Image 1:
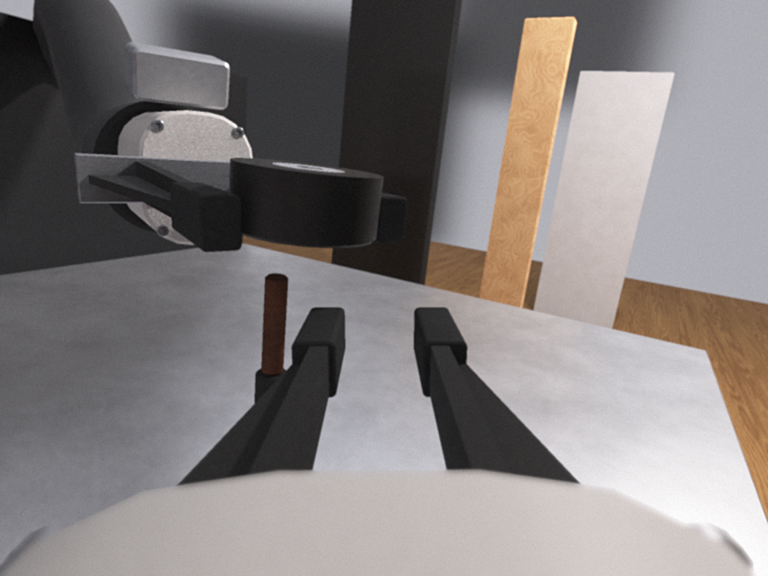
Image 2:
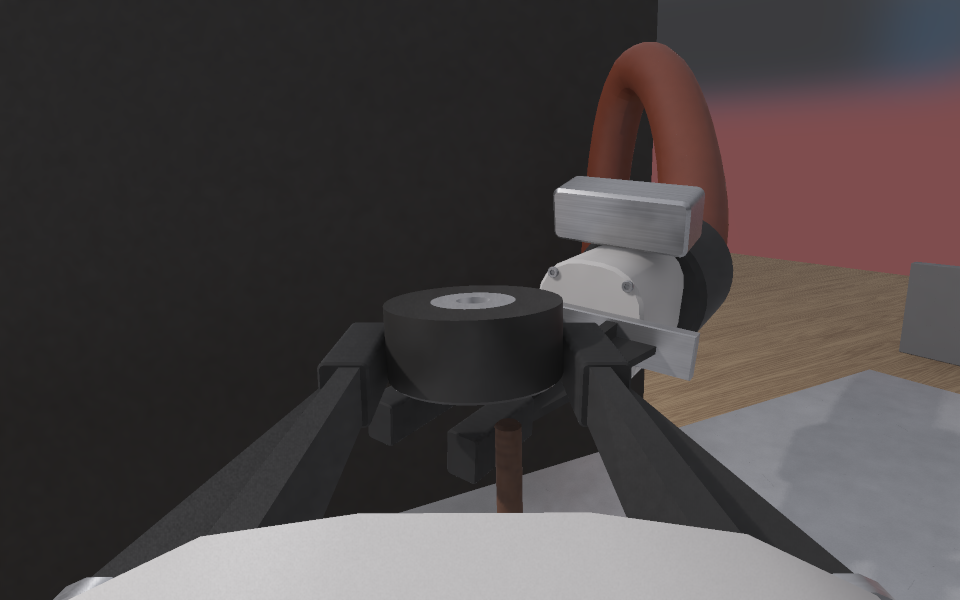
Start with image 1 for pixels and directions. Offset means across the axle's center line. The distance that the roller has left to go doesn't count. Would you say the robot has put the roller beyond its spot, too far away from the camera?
Yes
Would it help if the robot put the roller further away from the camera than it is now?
No
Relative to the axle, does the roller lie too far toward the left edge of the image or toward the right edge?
It lies too far toward the right edge.
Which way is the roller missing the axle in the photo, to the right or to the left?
It's missing it to the right.
